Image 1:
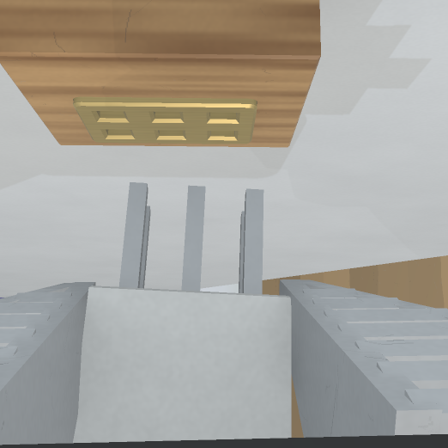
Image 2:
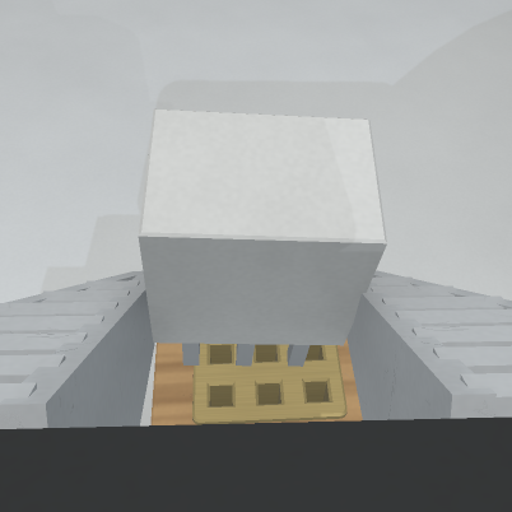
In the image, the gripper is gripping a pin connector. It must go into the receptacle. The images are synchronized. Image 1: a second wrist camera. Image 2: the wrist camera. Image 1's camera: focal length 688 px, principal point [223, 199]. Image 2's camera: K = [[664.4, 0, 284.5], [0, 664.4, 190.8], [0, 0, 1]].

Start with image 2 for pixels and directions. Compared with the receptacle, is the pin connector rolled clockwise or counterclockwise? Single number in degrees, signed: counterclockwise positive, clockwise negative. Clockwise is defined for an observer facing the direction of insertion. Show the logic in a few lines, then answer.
Across its tip, its midline runs from [185, 333] to [301, 335]
Matched to the receptacle, that would run from [185, 335] to [301, 333]
So it's rolled about 2° clockwise
=> -2

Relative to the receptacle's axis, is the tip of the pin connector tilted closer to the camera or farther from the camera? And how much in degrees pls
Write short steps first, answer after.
If it were straight, the pin connector would be seen about 35° from end-on
It's seen about 24° from end-on
Its rear end leans 35 - 24 = 11° closer to the camera, so its tip points farther from the camera
=> 11° farther

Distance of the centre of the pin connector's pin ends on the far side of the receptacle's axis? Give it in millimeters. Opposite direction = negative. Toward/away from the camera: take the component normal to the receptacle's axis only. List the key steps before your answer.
Image 2: tip at [243, 334], receptacle at [268, 370]
Image 1: tip at [196, 201], receptacle at [168, 126]
Let g be the gap along the axis, d the offset away from image 2's camera, and s the offset to the right in image 2
s ≈ -4.2 mm
In image 2 it looks 5.3 mm out along the axis: 0.53 g + 0.85 d + 0.03 s = 5.3
In image 1 it looks 10.5 mm out along the axis: 0.95 g + 0.32 d = 10.5
Solving: g = 11.3 mm, d = -0.6 mm
=> -0.6

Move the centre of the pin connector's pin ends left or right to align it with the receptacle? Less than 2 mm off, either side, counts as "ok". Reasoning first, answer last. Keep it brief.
Tip at [243, 334], receptacle at [268, 370]
Gap along the axis ≈ 11.3 mm
Pushed straight in, it lands at [243, 372]
Its miss has a component of 24.9 px left
Scale that way ≈ 5.88 px/mm
Offset = 24.9 / 5.88 = 4.2 mm
=> Right
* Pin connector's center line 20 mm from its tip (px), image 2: [251, 272]
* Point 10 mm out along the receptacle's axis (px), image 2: [270, 336]
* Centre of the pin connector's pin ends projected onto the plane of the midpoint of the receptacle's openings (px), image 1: [197, 126]
